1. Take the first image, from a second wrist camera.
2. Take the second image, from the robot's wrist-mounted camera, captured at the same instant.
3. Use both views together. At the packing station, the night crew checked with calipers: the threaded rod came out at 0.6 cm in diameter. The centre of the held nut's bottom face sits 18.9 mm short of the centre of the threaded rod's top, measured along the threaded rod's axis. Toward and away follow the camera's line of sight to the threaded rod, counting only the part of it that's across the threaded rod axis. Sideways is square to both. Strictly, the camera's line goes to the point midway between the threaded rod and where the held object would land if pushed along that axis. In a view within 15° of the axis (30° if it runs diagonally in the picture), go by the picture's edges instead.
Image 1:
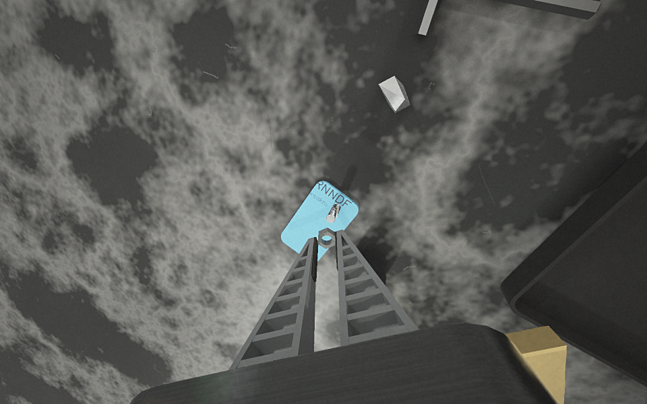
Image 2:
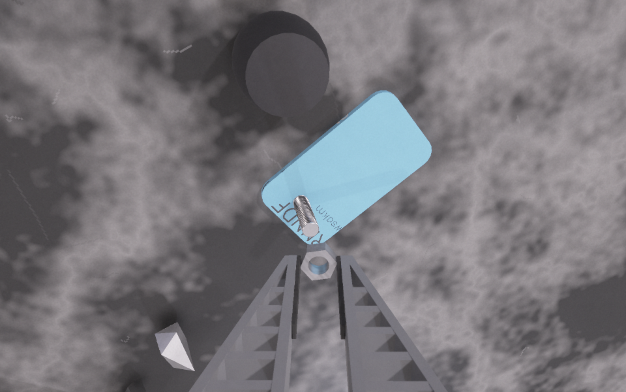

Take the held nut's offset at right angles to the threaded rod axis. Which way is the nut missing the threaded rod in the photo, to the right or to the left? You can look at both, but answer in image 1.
It's missing it to the right.
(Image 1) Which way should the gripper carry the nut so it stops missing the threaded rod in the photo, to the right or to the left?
It should carry it to the left.
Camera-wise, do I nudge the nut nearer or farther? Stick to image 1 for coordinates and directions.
nearer
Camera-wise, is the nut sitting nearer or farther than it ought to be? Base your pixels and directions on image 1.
farther
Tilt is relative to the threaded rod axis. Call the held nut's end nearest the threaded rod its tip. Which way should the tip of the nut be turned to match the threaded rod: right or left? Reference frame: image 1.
Right
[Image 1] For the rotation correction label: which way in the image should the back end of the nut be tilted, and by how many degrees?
Left, 13°
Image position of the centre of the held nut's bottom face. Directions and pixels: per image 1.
(326, 235)
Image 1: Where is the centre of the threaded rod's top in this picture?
(330, 218)
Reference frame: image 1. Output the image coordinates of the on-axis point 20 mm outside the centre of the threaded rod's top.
(323, 233)
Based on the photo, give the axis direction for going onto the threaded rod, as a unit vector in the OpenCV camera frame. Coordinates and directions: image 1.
[0.24, -0.35, 0.91]
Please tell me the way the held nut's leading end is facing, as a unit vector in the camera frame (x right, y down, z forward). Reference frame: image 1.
[0.01, -0.39, 0.92]
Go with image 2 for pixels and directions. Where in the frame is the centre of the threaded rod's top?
(310, 230)
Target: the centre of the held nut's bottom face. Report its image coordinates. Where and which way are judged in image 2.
(318, 256)
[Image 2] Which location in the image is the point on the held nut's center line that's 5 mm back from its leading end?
(318, 265)
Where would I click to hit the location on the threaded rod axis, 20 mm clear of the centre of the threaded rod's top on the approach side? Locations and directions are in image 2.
(323, 264)
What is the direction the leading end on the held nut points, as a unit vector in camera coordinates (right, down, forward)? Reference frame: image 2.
[0.01, -0.39, 0.92]
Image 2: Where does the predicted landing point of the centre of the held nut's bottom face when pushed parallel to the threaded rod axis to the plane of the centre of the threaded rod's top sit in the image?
(307, 224)
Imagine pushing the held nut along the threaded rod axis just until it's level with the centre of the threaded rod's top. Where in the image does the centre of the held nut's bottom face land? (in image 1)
(333, 221)
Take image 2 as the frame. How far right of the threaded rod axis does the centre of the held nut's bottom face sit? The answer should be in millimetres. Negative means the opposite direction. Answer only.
-0.5
